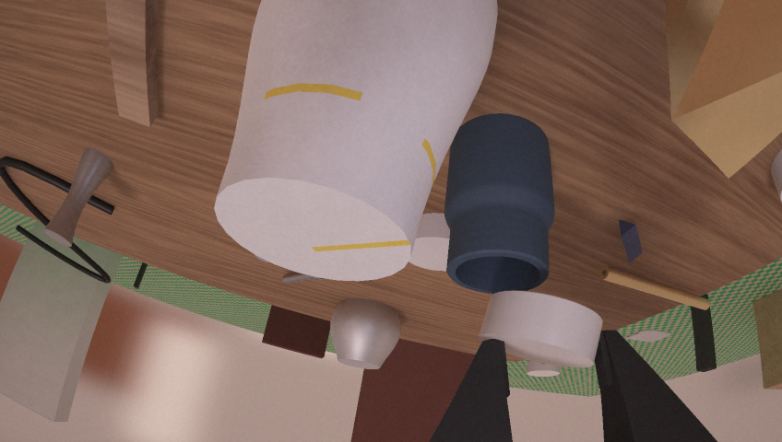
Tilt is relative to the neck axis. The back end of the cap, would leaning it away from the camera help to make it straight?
No
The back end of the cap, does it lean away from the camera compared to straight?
Yes
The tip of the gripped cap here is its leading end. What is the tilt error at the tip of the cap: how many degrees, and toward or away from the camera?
5° toward the camera
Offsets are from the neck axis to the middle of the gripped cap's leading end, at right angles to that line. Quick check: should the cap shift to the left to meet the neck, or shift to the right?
It should shift to the left.
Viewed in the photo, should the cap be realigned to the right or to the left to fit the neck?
Left
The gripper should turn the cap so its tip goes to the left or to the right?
So the tip goes to the left.
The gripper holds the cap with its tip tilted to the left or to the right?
The tip is tilted to the right.
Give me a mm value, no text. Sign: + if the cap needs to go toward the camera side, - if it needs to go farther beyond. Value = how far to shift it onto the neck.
6.7
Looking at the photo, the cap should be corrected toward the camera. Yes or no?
Yes
